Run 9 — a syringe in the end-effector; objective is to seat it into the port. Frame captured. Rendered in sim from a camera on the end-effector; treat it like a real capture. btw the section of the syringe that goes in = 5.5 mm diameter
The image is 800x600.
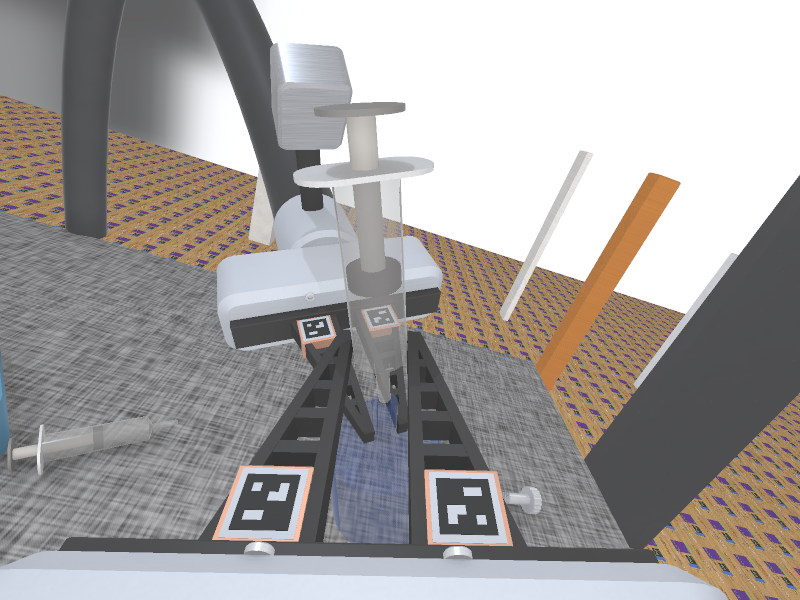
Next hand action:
Swing the syringe's rear end 4° to the right, pivoting on its tip. Shift the syringe 3.2 mm further from the camera. Then slide it straight in.
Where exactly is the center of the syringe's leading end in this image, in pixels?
[384, 398]
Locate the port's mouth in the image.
[384, 401]
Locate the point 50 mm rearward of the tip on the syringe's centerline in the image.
[375, 284]
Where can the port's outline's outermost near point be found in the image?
[384, 407]
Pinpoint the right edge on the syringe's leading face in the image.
[390, 398]
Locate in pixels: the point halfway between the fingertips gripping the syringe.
[380, 338]
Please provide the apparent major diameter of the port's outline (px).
15 px
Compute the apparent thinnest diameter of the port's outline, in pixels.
11 px
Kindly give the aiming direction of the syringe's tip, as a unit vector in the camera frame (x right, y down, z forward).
[0.04, 0.86, 0.51]
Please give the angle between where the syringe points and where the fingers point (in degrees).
94°
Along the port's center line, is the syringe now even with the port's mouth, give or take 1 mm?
no
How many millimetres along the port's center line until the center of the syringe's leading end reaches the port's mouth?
4.8 mm
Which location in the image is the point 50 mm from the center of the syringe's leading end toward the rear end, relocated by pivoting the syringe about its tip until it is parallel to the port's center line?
[386, 285]
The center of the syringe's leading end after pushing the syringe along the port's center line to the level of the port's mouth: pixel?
[384, 407]
